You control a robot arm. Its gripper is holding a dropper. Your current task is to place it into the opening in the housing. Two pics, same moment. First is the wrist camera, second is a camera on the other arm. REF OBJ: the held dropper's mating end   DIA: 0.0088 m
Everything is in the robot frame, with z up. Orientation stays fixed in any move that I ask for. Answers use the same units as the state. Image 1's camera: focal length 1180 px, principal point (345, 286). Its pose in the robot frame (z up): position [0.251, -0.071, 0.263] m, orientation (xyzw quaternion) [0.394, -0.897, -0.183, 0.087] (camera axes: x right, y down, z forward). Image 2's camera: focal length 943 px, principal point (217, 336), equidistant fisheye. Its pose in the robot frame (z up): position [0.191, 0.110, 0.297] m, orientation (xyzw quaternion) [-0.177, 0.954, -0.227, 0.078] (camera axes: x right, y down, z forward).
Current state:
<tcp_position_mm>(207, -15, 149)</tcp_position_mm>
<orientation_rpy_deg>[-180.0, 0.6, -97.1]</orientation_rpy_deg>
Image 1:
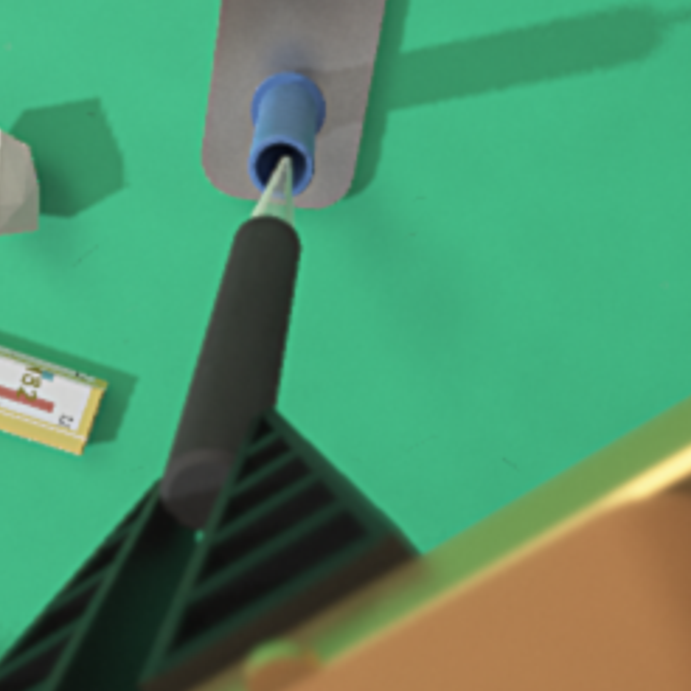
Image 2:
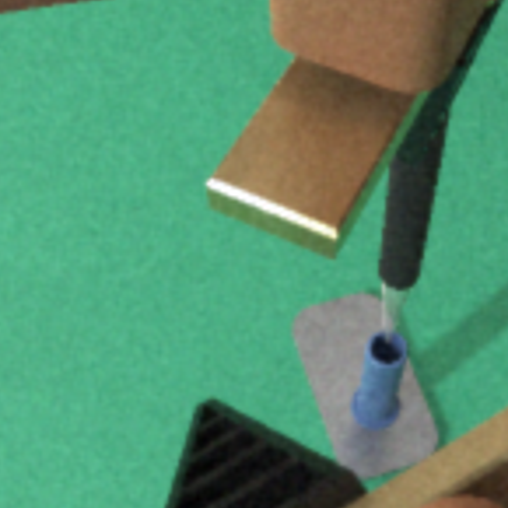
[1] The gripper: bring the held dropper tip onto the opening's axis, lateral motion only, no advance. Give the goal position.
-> (206, -13, 149)
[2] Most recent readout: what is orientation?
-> [-180.0, 0.6, -97.1]
